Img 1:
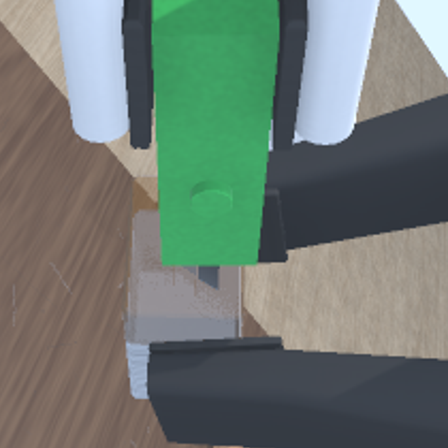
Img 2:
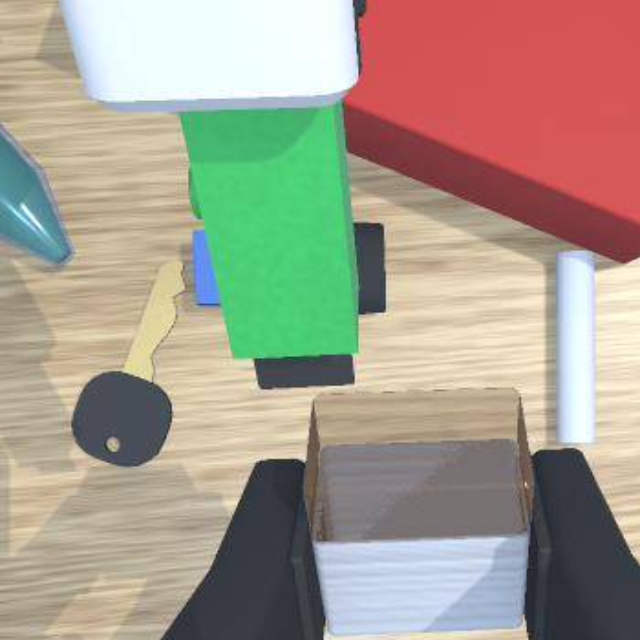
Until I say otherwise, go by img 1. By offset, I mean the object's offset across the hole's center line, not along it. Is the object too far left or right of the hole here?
right
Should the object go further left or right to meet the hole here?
left
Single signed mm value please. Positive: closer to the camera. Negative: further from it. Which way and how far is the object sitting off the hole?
10
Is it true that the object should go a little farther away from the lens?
Yes
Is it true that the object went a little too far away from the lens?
No
